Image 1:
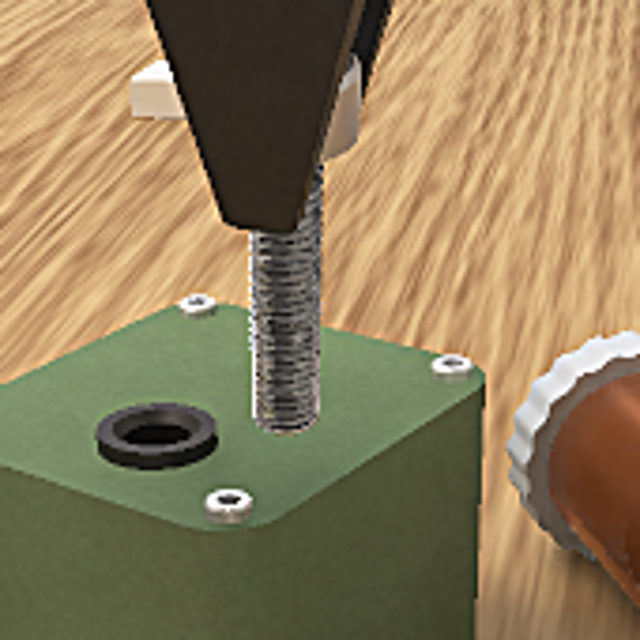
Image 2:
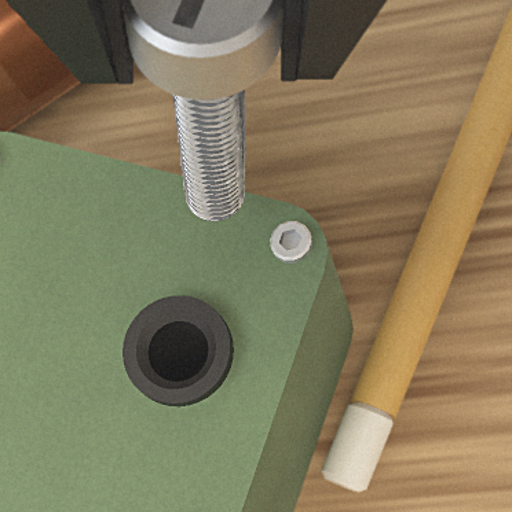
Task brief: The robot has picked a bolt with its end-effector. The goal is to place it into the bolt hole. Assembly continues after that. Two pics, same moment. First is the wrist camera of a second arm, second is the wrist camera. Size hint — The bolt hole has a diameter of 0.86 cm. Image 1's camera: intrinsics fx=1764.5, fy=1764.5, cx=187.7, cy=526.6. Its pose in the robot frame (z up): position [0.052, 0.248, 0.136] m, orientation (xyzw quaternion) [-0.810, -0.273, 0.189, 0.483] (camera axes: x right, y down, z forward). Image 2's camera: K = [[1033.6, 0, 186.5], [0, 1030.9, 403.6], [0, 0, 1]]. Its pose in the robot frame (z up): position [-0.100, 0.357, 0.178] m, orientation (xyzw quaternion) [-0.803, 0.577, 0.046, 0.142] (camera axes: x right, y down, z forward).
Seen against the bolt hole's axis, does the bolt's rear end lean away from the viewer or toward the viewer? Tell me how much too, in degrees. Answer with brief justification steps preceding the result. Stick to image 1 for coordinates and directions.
If it were straight, the bolt would be seen about 66° from end-on
It's seen about 55° from end-on
Its rear end leans 66 - 55 = 11° toward the viewer, so its tip points away from the viewer
Answer: toward, 11 deg

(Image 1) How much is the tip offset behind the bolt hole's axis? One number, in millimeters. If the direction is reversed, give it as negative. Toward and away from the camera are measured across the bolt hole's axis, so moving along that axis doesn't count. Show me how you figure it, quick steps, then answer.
Image 1: tip at [285, 416], bolt hole at [156, 427]
Image 2: tip at [215, 195], bolt hole at [175, 348]
Let g be the gap along the axis, d the offset away from image 1's camera, and s the offset to the right in image 1
s ≈ 15.7 mm
In image 1 it looks 0.4 mm out along the axis: 0.91 g + 0.41 d - 0.02 s = 0.4
In image 2 it looks -18.5 mm across the axis (down is positive): 0.89 d - 0.46 s = -18.5
Solving: g = 6.5 mm, d = -12.7 mm
Answer: -12.7

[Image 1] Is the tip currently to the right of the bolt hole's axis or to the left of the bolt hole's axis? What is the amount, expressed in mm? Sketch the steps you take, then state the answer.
Tip at [285, 416], bolt hole at [156, 427]
Gap along the axis ≈ 6.5 mm
Pushed straight in, it lands at [286, 466]
Its miss has a component of 128.4 px to the right
Scale that way ≈ 8.19 px/mm
Offset = 128.4 / 8.19 = 15.7 mm
Answer: right, 15.7 mm
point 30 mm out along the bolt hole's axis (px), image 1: [143, 194]
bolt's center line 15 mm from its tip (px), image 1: [286, 307]
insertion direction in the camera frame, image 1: [0.04, 0.89, 0.46]
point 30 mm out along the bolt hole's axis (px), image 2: [107, 286]
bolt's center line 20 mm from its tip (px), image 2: [210, 116]
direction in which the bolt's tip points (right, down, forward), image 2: [0.05, 0.25, 0.97]
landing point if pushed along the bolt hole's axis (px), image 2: [225, 212]

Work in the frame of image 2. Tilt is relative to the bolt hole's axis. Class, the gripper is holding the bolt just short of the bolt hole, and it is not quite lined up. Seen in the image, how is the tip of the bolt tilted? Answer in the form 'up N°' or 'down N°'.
down 4°

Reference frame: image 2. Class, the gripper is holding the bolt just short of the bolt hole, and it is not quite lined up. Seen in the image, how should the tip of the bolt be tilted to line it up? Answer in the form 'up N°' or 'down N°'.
up 4°
